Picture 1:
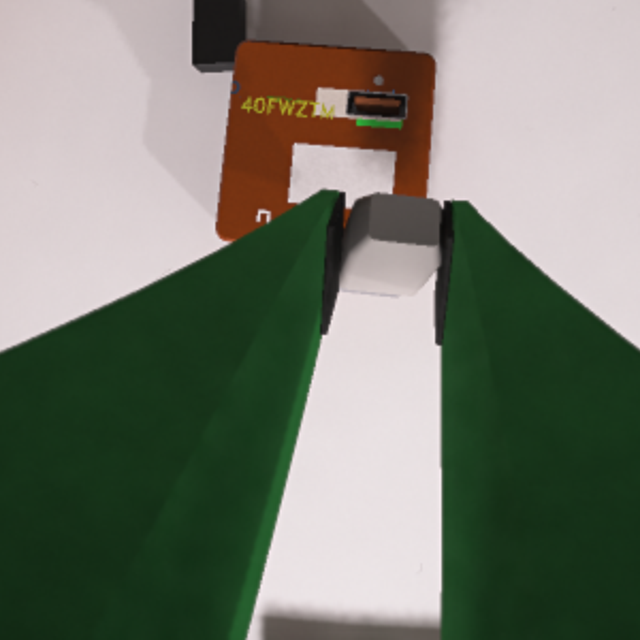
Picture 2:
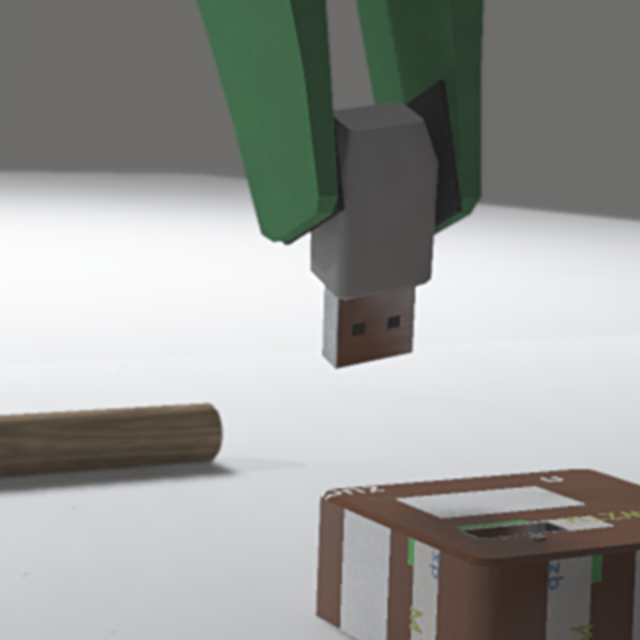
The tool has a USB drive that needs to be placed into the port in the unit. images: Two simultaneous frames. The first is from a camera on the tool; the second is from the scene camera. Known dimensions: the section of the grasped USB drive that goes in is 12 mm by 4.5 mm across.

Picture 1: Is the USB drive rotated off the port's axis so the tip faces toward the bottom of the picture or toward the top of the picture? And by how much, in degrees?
Down, 18°

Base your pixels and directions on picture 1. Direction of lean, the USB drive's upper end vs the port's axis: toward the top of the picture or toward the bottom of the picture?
Up

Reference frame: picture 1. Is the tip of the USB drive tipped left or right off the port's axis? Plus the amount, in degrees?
Left, 11°

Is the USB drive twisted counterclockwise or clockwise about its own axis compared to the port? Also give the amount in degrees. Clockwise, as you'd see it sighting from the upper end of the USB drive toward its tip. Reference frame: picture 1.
0°

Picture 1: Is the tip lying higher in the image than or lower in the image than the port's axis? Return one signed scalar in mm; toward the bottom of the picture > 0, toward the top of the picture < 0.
37

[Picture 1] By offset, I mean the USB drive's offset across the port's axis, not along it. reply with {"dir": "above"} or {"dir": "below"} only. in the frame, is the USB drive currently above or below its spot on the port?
{"dir": "below"}
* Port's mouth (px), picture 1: [376, 105]
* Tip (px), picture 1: [368, 283]
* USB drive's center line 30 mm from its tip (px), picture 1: [398, 231]
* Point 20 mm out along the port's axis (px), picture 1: [373, 86]
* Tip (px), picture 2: [367, 355]
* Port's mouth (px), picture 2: [514, 530]
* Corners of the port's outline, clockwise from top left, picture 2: [460, 530], [546, 522], [567, 530], [480, 539]
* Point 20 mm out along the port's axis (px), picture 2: [521, 369]
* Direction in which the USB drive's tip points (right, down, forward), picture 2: [-0.09, 0.91, 0.41]
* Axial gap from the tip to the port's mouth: 17 mm
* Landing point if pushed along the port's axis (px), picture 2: [363, 476]
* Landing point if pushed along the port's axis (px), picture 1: [371, 280]

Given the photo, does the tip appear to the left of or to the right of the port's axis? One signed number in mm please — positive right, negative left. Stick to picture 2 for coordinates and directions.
-20

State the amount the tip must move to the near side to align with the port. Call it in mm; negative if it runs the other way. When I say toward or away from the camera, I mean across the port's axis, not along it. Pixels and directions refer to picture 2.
32

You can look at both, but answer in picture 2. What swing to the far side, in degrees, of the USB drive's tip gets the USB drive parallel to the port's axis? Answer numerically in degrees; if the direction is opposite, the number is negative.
-21

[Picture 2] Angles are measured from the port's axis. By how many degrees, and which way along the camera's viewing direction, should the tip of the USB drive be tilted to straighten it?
21° toward the camera

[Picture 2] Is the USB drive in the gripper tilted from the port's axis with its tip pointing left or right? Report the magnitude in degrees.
Left, 1°
